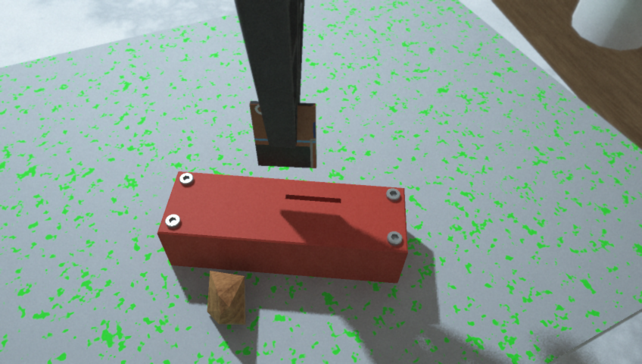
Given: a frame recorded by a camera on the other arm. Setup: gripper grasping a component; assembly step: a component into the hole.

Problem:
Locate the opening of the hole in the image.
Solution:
(313, 198)
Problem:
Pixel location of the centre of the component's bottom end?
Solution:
(287, 165)
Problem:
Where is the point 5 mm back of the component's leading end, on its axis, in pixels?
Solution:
(286, 156)
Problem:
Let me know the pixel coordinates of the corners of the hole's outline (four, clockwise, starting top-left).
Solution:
(285, 194), (341, 198), (340, 203), (285, 198)
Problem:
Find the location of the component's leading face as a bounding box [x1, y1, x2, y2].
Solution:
[258, 162, 316, 168]
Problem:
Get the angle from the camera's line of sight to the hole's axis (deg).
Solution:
37 degrees
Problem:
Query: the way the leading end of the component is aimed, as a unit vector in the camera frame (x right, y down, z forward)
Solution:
[0.01, 0.68, 0.74]
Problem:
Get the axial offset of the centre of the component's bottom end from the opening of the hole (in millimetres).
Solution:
17.7 mm
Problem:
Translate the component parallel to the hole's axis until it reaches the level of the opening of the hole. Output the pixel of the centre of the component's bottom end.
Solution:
(288, 191)
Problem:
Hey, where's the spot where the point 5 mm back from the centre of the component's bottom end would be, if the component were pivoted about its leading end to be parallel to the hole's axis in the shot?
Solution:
(287, 157)
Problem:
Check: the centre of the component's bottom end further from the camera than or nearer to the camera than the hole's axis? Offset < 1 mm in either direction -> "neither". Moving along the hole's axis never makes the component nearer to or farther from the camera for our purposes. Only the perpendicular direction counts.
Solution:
further
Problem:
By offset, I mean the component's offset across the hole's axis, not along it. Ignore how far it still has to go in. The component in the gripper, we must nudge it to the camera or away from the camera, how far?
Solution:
To the camera, 3.8 mm.
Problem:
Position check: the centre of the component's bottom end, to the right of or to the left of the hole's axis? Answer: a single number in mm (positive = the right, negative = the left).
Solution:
-10.8
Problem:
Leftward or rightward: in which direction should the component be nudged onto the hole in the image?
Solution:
Rightward
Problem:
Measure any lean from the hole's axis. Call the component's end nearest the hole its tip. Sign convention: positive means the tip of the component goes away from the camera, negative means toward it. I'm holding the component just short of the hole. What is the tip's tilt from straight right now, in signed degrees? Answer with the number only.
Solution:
-4
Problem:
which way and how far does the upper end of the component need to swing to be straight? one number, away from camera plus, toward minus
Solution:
-4°
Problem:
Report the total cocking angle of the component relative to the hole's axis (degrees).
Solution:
4 degrees
